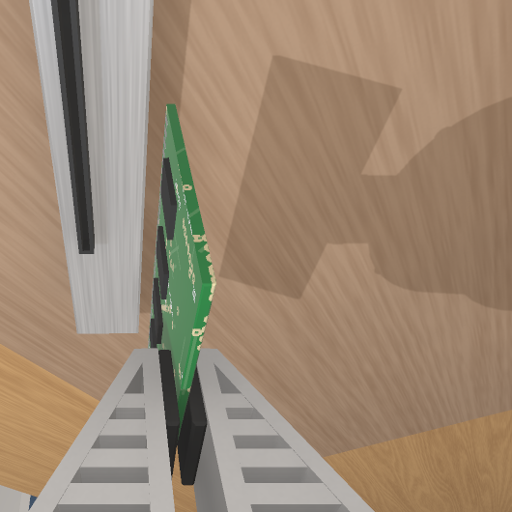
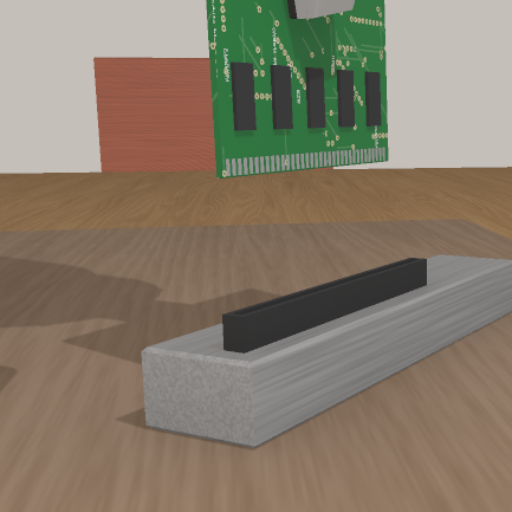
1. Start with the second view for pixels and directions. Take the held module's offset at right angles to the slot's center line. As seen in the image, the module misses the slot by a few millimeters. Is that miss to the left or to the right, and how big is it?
To the left, 5.5 mm
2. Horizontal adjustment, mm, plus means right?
5.5 mm
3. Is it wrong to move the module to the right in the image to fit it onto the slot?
No
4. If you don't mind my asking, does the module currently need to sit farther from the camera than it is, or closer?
closer
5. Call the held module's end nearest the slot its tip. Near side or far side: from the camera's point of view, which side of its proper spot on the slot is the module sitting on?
Far side
